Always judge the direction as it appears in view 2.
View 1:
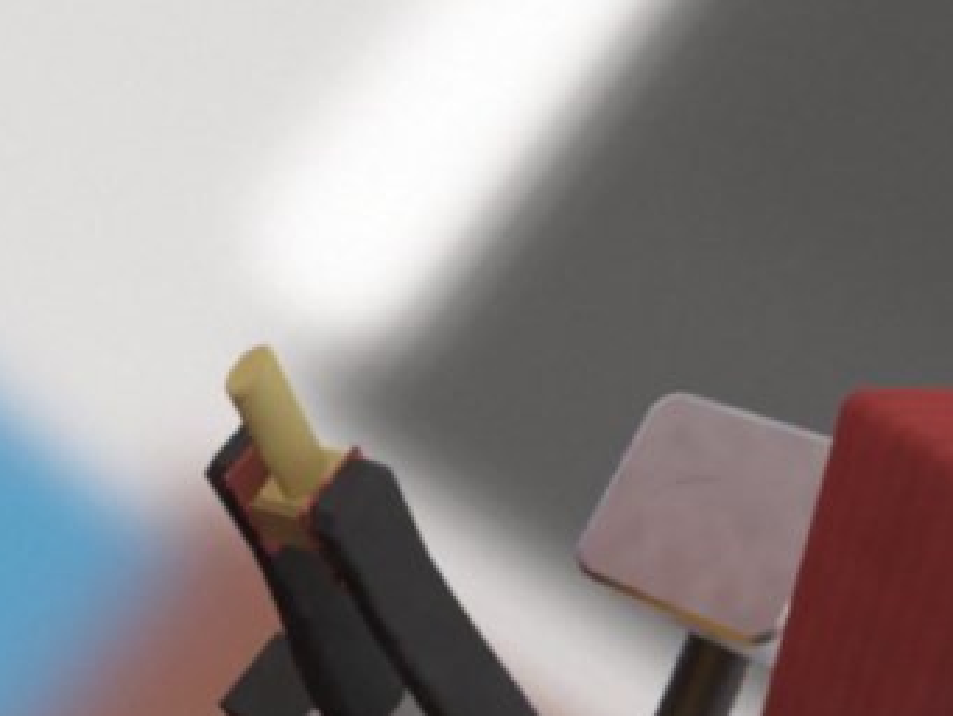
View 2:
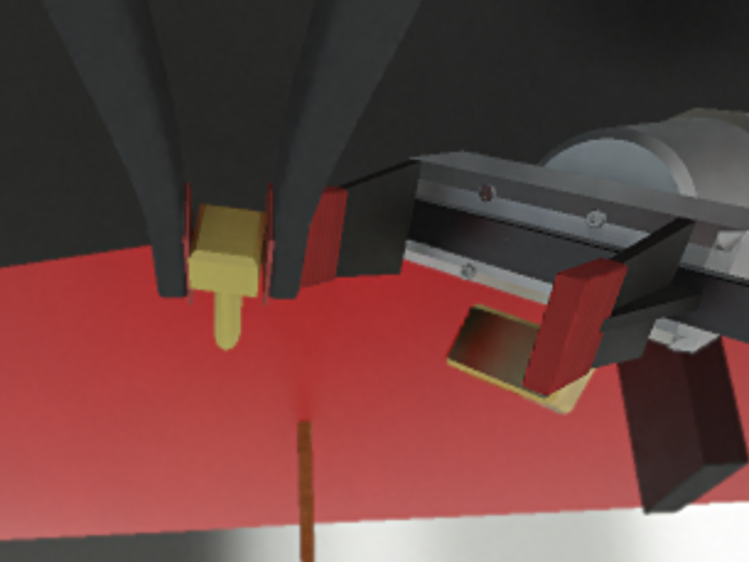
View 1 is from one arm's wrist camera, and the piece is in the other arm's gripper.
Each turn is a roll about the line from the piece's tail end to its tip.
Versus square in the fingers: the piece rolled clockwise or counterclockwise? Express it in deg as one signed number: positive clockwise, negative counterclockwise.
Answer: +9
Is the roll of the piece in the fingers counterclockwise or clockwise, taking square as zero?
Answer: clockwise
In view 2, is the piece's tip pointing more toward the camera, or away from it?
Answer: away
